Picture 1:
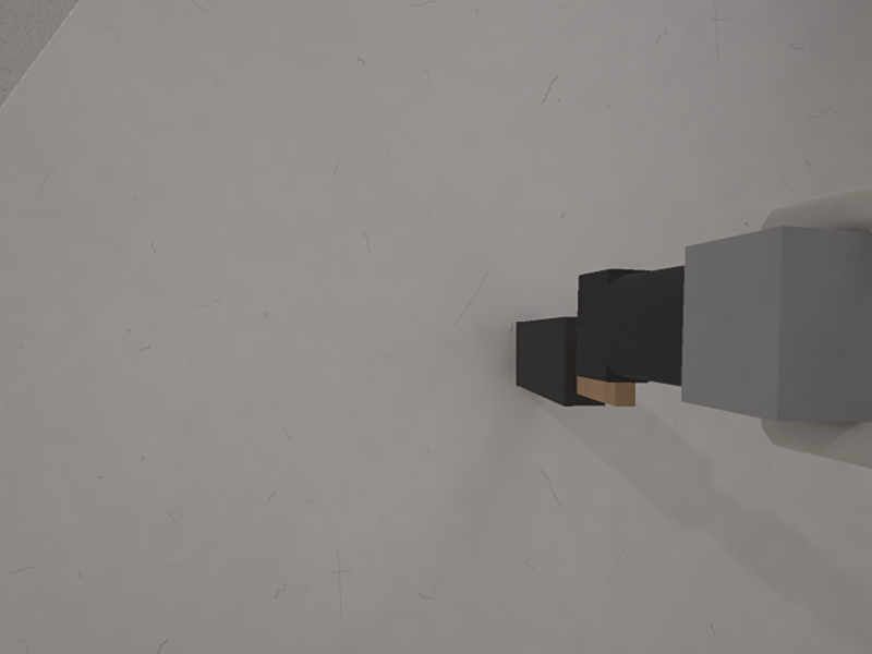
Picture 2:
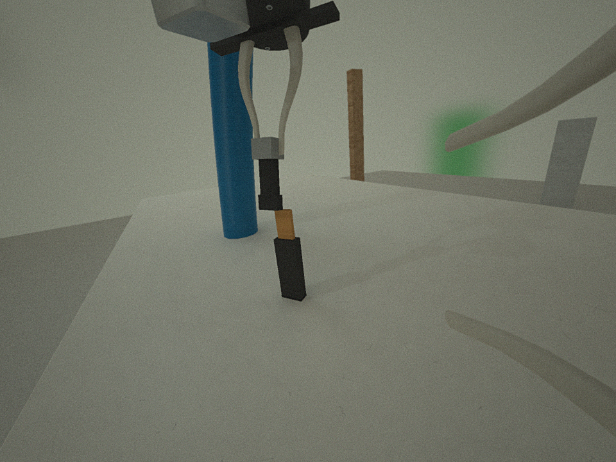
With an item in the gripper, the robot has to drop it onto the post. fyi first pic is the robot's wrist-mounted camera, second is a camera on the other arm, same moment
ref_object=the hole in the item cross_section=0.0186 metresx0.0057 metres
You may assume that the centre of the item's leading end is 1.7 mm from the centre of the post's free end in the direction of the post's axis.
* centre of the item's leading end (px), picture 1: [596, 326]
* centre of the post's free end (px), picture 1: [625, 367]
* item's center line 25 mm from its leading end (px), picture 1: [659, 326]
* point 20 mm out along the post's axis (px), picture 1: [664, 372]
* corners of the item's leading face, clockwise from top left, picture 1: [577, 274], [617, 276], [615, 377], [575, 376]
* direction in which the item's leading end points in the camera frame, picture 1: [-0.19, 0.00, 0.98]
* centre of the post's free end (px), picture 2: [282, 209]
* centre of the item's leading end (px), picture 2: [270, 209]
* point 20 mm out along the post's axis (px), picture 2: [280, 189]
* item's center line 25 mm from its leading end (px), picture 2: [269, 183]
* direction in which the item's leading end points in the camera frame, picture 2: [0.01, 0.97, 0.22]
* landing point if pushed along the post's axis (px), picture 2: [271, 211]
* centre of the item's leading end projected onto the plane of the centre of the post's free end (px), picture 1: [594, 326]
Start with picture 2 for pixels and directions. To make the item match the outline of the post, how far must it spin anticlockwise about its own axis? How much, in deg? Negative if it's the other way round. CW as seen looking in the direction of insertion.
2
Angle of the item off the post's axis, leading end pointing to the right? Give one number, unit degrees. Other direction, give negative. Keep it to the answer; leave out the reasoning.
-5
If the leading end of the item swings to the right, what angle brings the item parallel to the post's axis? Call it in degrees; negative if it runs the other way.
5
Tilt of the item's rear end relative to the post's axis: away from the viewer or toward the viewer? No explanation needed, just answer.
away
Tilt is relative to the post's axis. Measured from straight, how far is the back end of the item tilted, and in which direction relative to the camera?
6°, away from the camera
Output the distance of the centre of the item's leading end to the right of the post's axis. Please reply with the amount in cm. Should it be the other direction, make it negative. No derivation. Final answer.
-1.2
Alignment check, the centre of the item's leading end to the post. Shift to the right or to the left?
right
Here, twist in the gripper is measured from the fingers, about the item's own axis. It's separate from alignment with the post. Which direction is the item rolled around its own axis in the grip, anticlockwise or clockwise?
clockwise
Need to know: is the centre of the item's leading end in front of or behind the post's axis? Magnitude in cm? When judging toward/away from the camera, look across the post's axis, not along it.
0.0 cm
